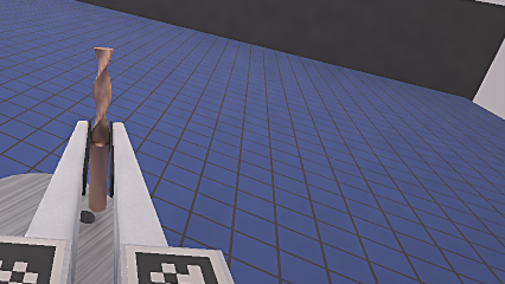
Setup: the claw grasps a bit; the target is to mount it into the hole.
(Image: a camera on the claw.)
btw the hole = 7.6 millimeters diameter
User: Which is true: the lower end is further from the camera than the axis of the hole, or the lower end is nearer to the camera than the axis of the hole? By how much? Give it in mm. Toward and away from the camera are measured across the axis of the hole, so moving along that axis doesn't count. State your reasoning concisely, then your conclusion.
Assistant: Lower end at (97, 207), hole at (86, 216)
Gap along the axis ≈ 2.8 mm
Pushed straight in, it lands at (95, 213)
Its miss has a component of 5.9 px further from the camera
Scale that way ≈ 1.64 px/mm
Offset = 5.9 / 1.64 = 3.6 mm
So: 3.6 mm further
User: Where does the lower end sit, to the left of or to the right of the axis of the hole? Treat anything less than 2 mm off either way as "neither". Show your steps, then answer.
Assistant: Lower end at (97, 207), hole at (86, 216)
Gap along the axis ≈ 2.8 mm
Pushed straight in, it lands at (95, 213)
Its miss has a component of 8.8 px to the right
Scale that way ≈ 2.56 px/mm
Offset = 8.8 / 2.56 = 3.4 mm
So: Right
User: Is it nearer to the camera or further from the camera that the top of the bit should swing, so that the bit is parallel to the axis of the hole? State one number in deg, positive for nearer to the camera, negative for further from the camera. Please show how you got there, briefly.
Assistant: If it were straight, the bit would be seen about 54° from end-on
It's seen about 55° from end-on
Its top leans 55 - 54 = 1° further from the camera, so its lower end points nearer to the camera
So: 1
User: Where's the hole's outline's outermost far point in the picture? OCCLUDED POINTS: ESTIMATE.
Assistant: (87, 210)
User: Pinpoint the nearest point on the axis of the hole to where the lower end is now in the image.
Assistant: (87, 211)
